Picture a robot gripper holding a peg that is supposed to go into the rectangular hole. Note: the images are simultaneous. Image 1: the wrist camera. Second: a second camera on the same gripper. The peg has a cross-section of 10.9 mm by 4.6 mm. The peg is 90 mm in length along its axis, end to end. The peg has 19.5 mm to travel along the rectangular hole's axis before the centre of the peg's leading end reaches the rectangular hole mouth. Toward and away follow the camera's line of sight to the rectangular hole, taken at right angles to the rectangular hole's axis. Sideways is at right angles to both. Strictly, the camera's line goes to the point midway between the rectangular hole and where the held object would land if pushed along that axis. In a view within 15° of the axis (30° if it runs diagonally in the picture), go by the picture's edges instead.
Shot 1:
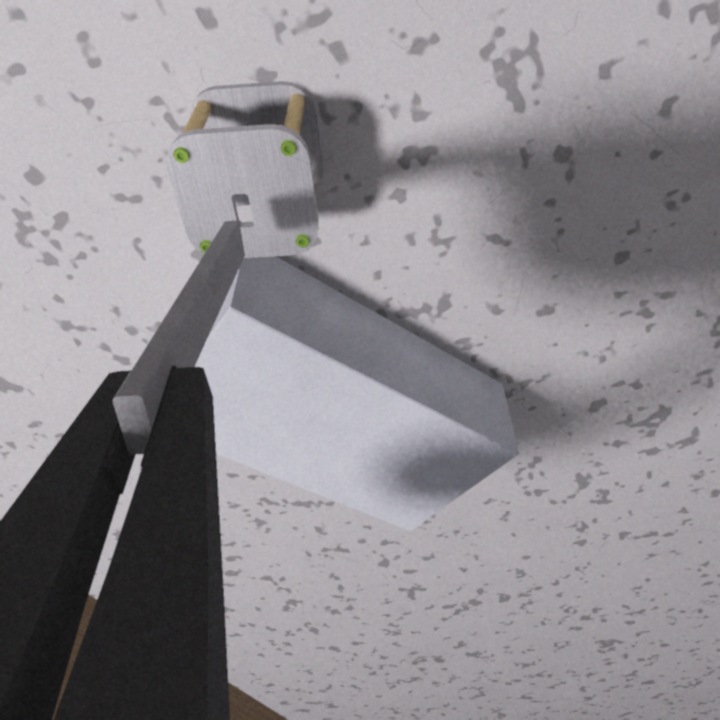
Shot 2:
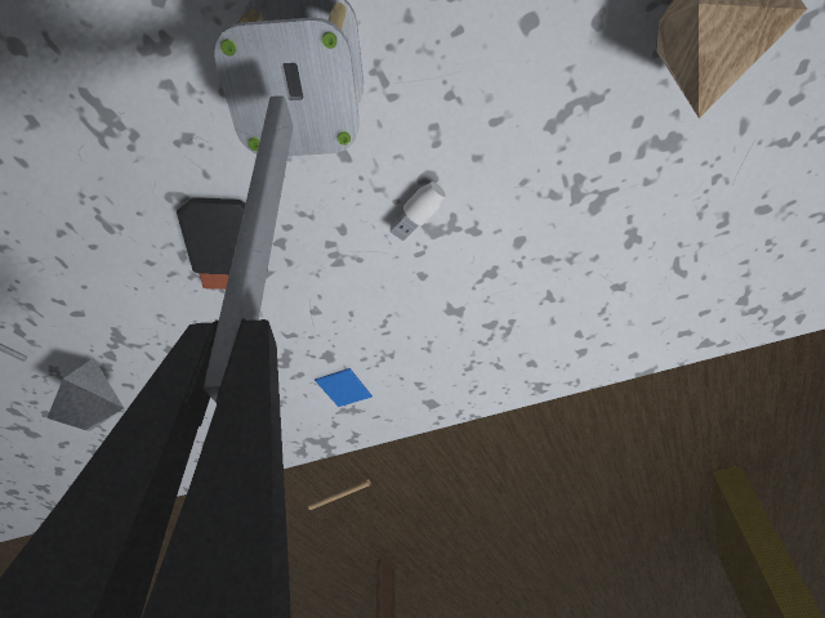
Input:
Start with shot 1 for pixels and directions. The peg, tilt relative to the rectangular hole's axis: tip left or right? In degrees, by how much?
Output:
Right, 4 degrees
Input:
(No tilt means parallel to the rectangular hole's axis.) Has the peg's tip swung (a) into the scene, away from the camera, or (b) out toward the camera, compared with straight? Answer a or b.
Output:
a
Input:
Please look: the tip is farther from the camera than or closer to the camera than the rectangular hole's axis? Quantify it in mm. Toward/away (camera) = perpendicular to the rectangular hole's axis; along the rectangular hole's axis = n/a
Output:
Closer, 2.1 mm
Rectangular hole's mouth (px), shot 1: x=242, y=211
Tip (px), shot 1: x=234, y=239
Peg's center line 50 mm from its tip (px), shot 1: x=194, y=315
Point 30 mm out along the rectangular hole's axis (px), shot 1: x=227, y=267
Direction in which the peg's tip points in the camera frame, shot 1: [-0.01, -0.48, 0.88]
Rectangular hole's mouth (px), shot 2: x=292, y=82
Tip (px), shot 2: x=281, y=112
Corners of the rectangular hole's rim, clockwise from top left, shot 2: x=280, y=63, x=296, y=62, x=304, y=99, x=288, y=101
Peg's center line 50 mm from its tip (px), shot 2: x=255, y=243
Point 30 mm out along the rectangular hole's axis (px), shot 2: x=276, y=120
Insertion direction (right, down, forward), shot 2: [-0.01, -0.68, 0.74]
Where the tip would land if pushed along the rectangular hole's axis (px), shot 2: x=291, y=88
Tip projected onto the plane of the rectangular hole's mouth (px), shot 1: x=243, y=205
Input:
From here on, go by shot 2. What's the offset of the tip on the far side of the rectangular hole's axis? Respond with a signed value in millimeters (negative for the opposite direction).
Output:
+2.0
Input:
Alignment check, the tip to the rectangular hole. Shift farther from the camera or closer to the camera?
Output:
Closer
